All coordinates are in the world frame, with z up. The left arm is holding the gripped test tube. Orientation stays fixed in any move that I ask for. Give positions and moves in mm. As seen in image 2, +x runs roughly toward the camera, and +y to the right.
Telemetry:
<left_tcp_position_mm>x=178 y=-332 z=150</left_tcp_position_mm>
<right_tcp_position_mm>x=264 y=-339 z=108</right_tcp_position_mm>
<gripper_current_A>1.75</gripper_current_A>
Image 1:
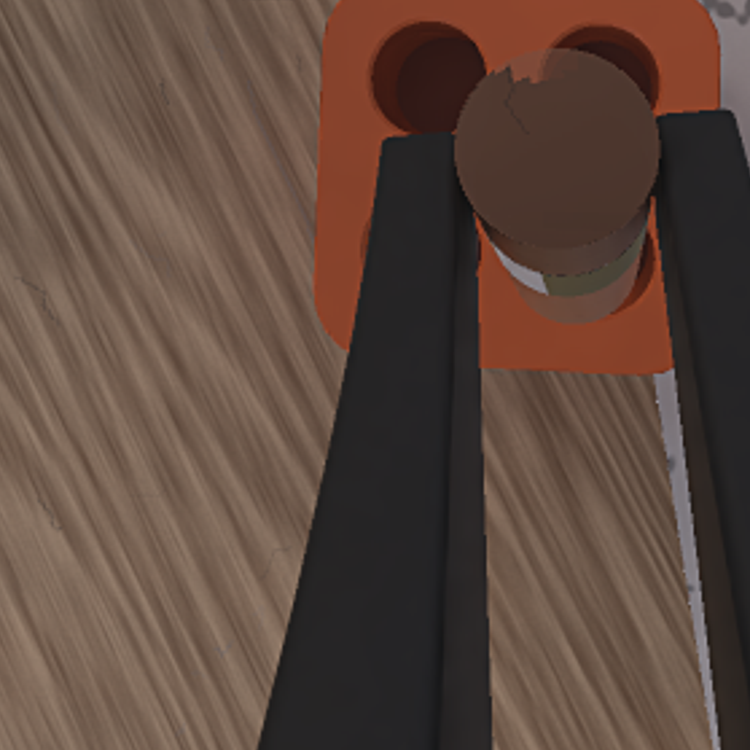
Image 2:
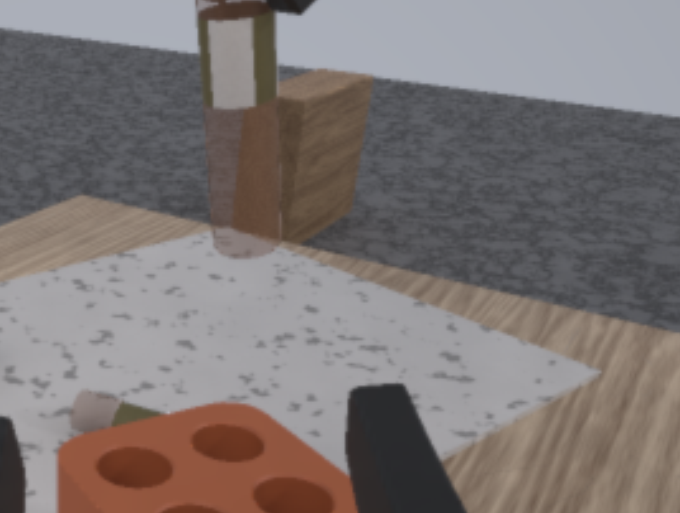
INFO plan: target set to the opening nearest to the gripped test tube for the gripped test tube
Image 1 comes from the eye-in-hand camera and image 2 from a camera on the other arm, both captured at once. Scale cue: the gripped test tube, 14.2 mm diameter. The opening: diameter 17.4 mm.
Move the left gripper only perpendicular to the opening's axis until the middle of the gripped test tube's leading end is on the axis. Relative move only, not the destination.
x=-4 y=1 z=0
